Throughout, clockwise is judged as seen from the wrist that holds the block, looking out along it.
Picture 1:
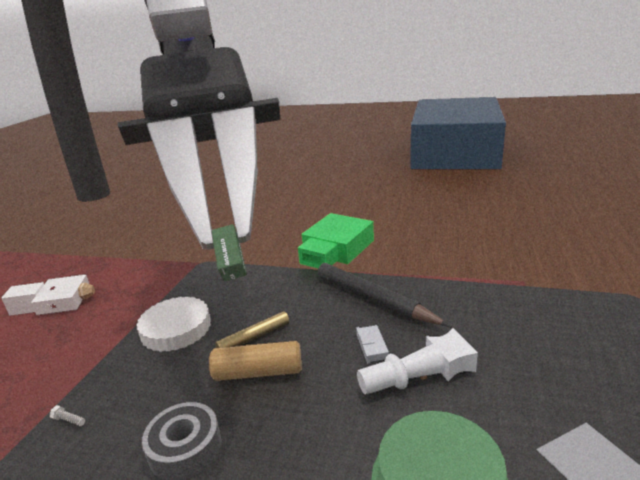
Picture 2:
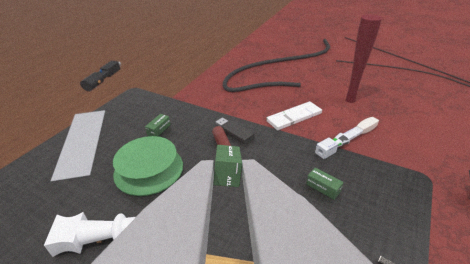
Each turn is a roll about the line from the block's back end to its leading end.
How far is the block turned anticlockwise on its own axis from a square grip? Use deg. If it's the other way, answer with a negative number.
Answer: -7
